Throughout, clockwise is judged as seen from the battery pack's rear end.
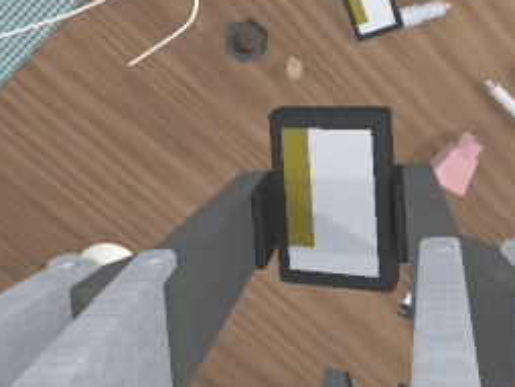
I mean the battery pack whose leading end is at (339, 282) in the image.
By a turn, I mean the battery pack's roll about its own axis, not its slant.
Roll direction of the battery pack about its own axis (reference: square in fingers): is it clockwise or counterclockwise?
Clockwise

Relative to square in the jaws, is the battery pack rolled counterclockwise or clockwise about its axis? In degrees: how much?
Clockwise, 13 degrees
